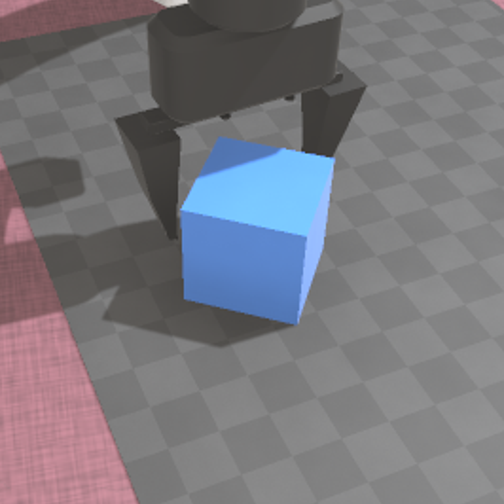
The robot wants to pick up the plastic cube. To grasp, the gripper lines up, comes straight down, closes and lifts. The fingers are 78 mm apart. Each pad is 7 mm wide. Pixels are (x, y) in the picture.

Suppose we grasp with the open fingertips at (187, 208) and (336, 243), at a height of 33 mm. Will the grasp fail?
No.
